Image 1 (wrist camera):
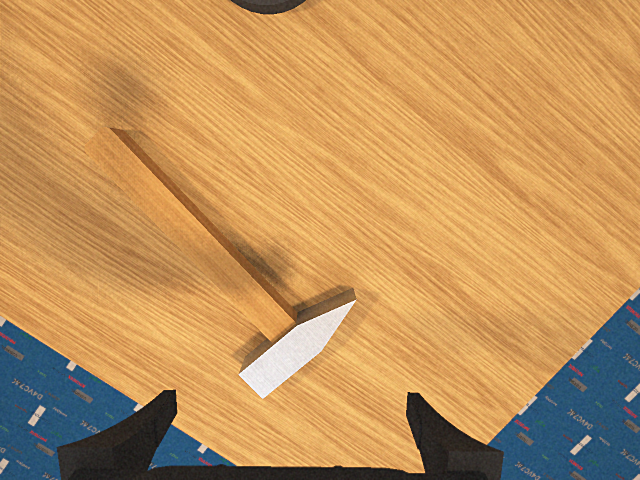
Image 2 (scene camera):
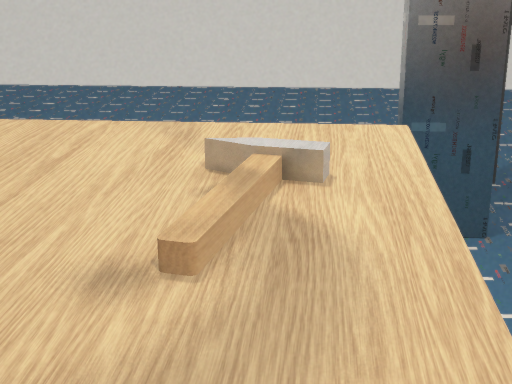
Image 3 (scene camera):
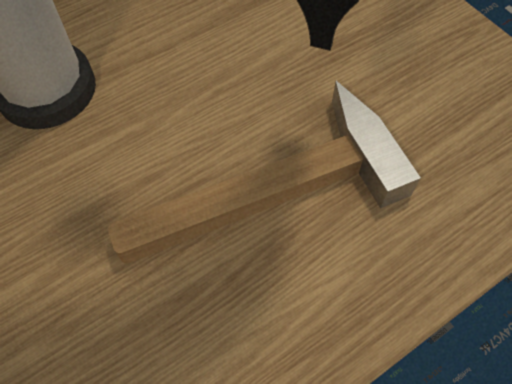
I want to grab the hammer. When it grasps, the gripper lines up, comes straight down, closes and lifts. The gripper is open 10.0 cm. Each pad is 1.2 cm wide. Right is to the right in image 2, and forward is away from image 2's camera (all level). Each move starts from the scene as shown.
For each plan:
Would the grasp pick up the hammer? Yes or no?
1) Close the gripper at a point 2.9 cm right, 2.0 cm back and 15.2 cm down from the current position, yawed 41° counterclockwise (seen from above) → Yes
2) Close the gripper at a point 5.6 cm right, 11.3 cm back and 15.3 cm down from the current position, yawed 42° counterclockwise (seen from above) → No
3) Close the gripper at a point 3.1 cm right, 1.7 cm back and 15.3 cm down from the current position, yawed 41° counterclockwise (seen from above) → Yes
